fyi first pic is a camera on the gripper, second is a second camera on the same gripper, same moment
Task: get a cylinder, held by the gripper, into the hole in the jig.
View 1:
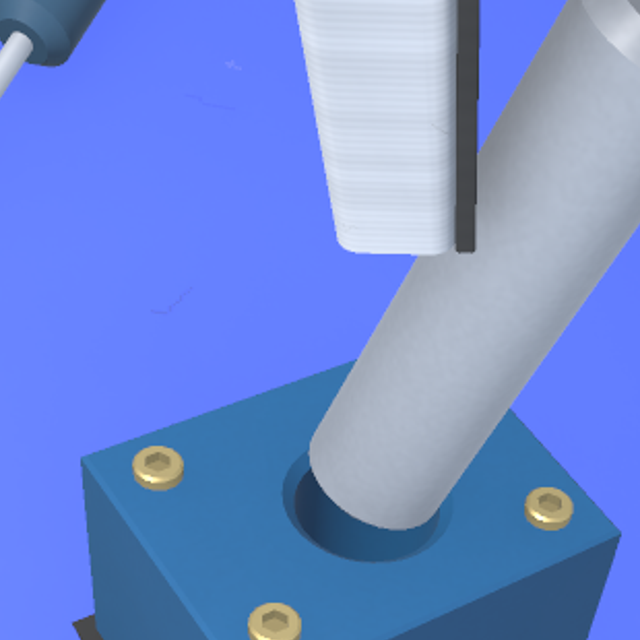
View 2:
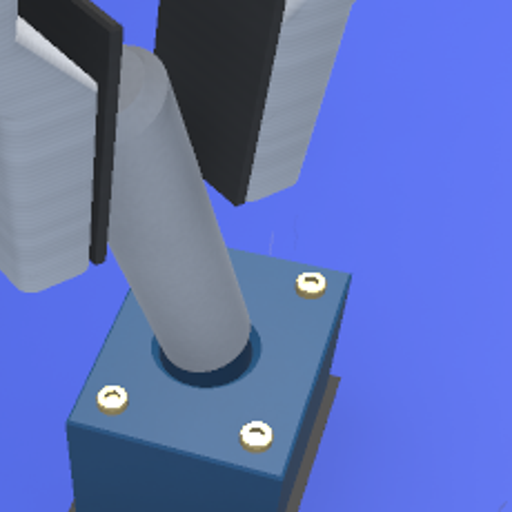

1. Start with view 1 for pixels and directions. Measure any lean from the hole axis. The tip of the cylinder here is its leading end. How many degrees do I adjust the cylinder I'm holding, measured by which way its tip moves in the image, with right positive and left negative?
19°
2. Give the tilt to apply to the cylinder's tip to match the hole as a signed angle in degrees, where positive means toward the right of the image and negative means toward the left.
+19°
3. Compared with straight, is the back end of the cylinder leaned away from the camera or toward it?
Away from the camera
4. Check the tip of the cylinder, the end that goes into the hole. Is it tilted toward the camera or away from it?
Toward the camera
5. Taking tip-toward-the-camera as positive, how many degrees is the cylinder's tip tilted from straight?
2 degrees
